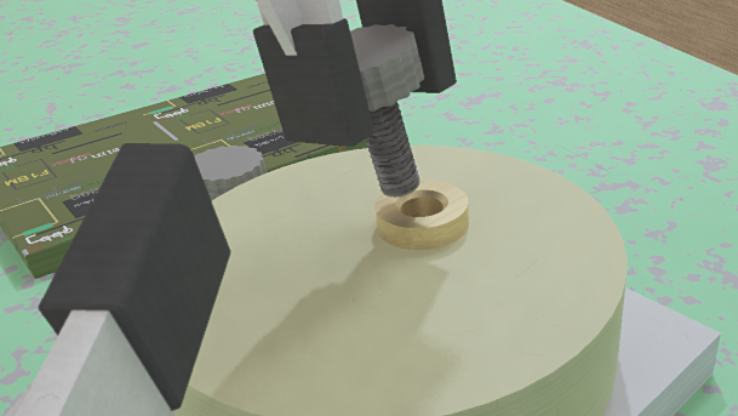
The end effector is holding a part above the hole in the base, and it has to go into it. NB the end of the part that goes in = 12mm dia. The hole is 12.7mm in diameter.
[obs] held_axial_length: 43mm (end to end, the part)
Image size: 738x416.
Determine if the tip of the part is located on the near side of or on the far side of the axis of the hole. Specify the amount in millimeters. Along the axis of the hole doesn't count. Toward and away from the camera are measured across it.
Far side, 0.9 mm

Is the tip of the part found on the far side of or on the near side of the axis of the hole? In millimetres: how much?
Far side, 0.9 mm

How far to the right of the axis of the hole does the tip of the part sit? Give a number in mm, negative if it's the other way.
-5.5

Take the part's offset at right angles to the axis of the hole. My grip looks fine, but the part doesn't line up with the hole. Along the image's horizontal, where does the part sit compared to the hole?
To the left of it.

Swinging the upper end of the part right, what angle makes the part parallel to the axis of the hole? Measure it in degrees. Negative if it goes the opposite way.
+9

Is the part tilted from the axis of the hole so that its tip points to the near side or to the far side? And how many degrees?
Far side, 3 degrees
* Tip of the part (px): [401, 186]
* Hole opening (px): [421, 203]
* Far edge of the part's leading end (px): [400, 176]
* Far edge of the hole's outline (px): [420, 192]
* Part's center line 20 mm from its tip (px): [383, 126]
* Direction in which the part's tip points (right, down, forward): [0.16, 0.76, 0.63]
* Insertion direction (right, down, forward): [0.01, 0.82, 0.57]
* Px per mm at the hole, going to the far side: 1.7
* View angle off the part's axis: 58 degrees
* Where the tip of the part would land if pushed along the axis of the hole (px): [402, 203]
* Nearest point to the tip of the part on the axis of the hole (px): [420, 186]
